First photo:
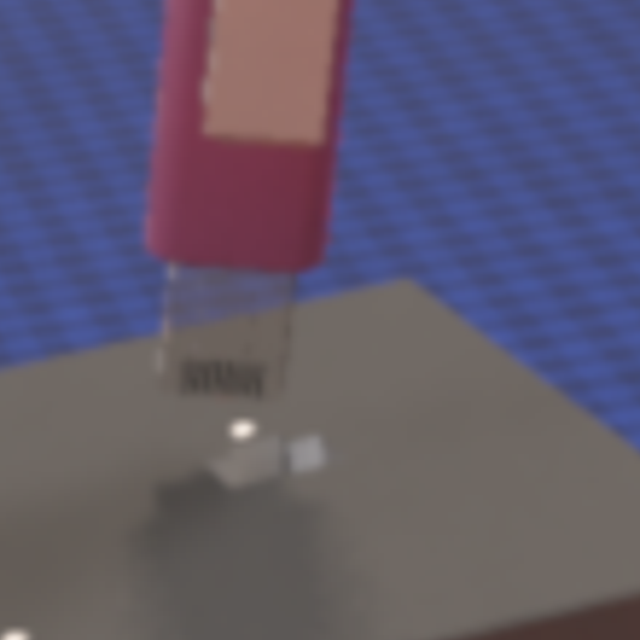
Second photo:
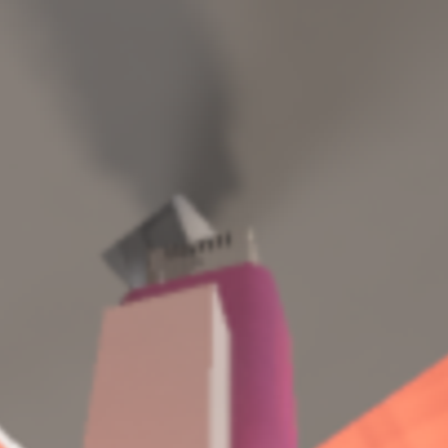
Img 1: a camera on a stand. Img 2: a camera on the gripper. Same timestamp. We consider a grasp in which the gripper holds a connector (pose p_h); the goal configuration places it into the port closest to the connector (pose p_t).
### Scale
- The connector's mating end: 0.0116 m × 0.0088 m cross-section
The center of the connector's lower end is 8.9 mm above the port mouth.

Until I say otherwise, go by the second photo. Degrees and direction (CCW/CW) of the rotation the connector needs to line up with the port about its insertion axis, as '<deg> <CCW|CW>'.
22 CCW
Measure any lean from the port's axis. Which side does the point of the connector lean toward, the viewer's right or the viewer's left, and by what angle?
The viewer's right, 10°
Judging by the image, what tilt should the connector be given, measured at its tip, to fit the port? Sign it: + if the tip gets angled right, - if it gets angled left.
-10°
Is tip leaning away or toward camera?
away
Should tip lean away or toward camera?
toward
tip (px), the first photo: [220, 381]
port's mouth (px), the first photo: [275, 461]
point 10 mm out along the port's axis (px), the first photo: [266, 363]
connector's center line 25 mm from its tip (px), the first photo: [245, 146]
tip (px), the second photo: [206, 264]
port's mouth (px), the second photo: [157, 244]
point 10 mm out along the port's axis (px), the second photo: [172, 286]
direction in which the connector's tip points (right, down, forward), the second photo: [0.02, -0.47, 0.88]
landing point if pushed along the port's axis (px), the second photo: [191, 227]
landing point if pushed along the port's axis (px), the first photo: [229, 468]
